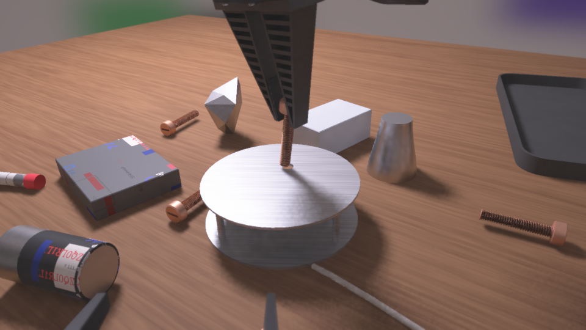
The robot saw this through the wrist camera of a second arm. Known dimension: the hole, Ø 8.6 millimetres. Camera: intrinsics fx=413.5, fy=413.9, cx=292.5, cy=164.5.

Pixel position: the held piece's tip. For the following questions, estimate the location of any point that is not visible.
(284, 164)

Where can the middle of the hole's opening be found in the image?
(287, 166)

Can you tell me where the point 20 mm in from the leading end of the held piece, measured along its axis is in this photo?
(287, 140)

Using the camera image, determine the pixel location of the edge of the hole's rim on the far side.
(287, 163)

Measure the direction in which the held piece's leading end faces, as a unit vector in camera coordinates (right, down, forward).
[-0.10, 0.82, 0.57]

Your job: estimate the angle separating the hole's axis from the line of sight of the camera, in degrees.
60.8

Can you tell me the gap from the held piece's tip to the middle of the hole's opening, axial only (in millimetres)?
3

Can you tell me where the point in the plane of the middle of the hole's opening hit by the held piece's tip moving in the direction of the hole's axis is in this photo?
(284, 167)

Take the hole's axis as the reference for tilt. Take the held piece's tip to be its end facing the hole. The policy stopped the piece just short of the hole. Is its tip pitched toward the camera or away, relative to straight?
Its tip is pitched away from the camera.

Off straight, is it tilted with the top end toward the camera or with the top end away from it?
Top toward

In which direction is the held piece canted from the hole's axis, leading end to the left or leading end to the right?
left

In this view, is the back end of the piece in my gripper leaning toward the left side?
No
